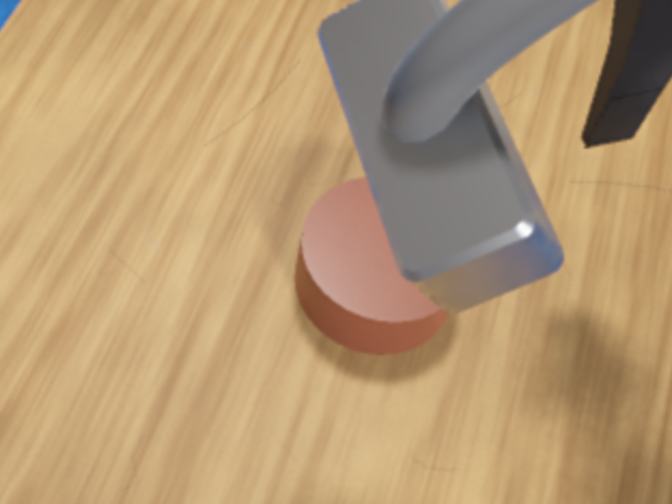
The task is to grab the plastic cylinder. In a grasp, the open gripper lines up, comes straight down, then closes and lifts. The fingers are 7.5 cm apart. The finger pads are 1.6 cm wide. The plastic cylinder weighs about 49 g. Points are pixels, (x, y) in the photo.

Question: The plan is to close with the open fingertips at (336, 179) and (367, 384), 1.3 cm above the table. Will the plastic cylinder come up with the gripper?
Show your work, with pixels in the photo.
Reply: Way in: clear.
The fingers overlap it by 1.1 cm from their tips.
Width at the pads: 5.3 cm
Once gripped, the pads press on it about 5° from head-on.
Weight: about 49 g
Center of mass: (379, 264), 1.0 cm horizontally from the middle of where it's gripped
The pads can hold that.
Answer: Yes.
